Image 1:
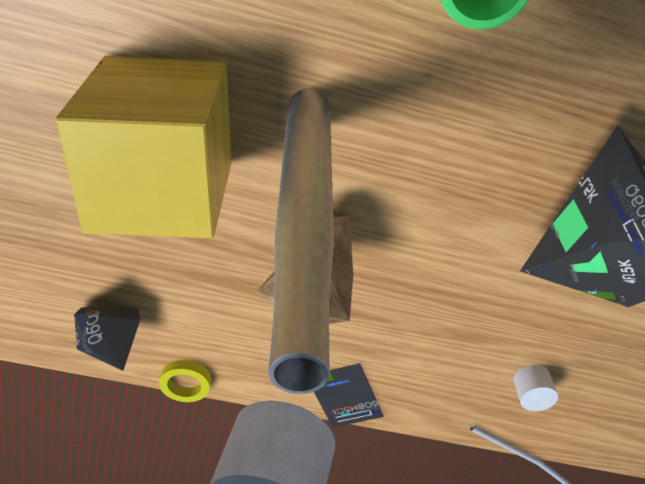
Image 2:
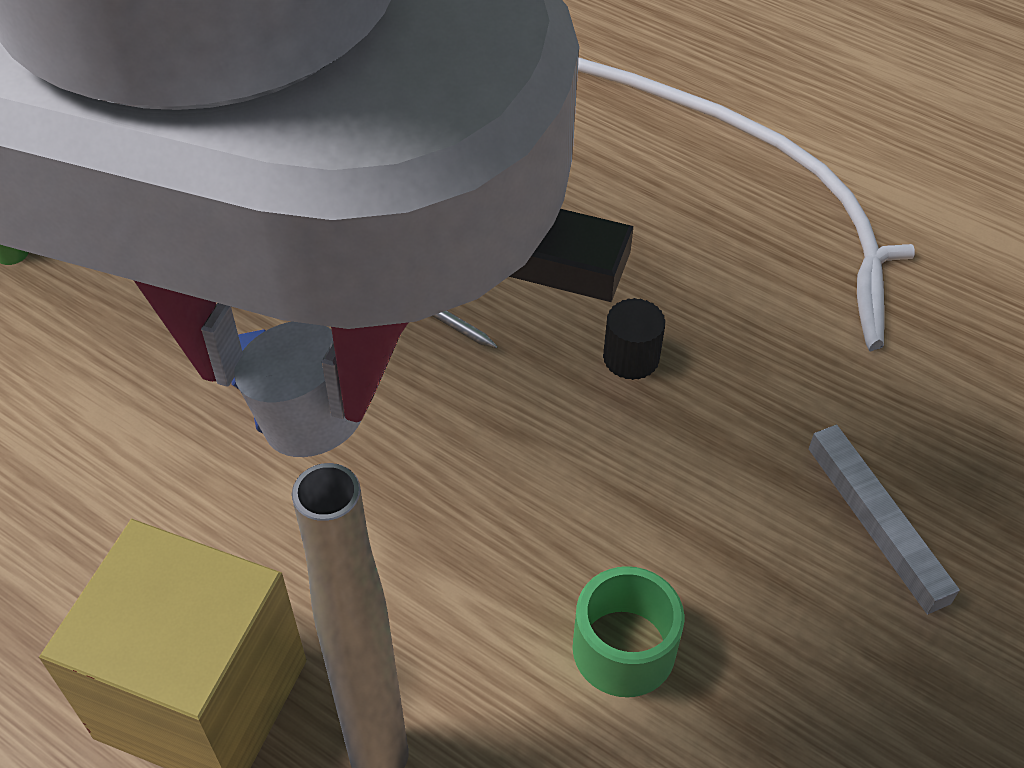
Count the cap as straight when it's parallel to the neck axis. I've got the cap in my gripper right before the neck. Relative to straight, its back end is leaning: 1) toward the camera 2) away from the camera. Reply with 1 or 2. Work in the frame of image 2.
2
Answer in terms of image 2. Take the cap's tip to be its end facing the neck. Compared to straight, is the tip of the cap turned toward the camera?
Yes
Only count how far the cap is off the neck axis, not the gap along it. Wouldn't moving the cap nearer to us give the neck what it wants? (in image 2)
Yes
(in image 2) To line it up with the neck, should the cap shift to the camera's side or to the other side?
the camera's side
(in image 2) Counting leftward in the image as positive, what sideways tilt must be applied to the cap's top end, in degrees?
-10°
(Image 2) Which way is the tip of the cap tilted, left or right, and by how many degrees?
Right, 10 degrees
